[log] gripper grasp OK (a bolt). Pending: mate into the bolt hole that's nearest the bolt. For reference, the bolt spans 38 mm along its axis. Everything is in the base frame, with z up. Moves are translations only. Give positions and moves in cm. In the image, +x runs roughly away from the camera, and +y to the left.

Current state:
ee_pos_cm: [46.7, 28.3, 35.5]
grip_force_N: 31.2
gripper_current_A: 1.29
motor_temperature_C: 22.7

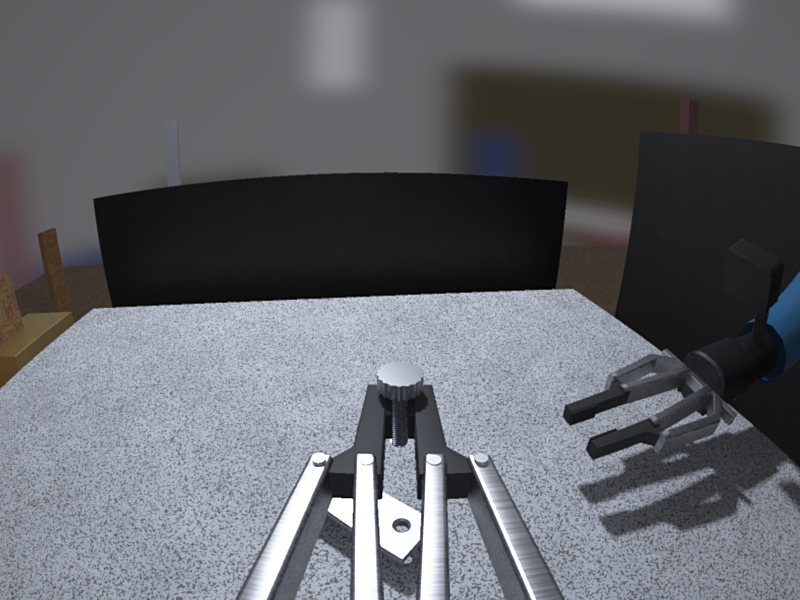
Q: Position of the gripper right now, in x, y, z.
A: [46.7, 28.3, 35.5]

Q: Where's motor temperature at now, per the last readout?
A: 22.7 C

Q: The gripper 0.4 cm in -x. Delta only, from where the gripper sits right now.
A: [-0.4, 0.0, 0.0]
